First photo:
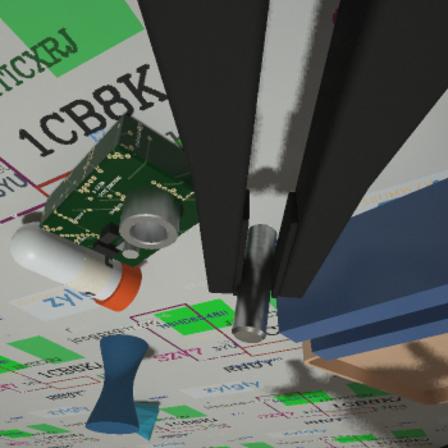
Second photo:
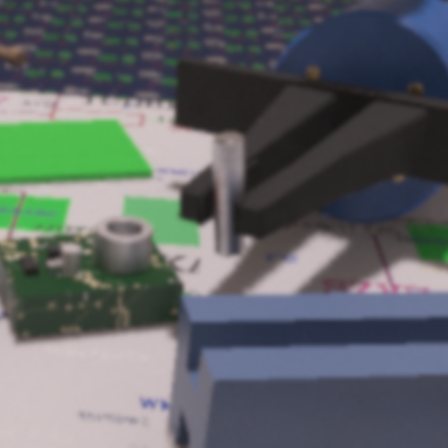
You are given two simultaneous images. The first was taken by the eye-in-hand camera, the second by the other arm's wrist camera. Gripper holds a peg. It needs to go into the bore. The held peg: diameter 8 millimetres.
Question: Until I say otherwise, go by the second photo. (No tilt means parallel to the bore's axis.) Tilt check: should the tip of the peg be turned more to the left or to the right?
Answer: left
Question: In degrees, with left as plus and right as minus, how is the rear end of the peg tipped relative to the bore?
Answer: +8°
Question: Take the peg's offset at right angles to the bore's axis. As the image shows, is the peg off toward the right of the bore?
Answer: Yes
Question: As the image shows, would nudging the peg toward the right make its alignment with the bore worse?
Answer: Yes
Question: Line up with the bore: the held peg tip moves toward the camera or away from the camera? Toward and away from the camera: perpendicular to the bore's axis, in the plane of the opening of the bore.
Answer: away
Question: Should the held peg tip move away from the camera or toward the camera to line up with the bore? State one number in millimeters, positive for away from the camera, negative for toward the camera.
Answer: +11.7
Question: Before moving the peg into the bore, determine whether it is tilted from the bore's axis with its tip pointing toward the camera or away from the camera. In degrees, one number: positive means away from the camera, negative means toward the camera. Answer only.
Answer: -5
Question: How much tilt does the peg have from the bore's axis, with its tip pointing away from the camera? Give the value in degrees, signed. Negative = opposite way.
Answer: -5
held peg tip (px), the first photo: (262, 231)
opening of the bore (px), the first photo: (148, 233)
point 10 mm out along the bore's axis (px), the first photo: (145, 263)
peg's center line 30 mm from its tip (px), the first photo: (248, 332)
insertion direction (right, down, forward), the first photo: [0.02, -0.80, 0.60]
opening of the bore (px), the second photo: (124, 227)
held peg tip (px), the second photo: (229, 253)
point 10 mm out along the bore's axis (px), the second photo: (126, 194)
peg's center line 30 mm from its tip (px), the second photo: (228, 141)
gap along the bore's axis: 0.7 mm
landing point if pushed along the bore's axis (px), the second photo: (229, 255)
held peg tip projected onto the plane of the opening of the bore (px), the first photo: (262, 229)
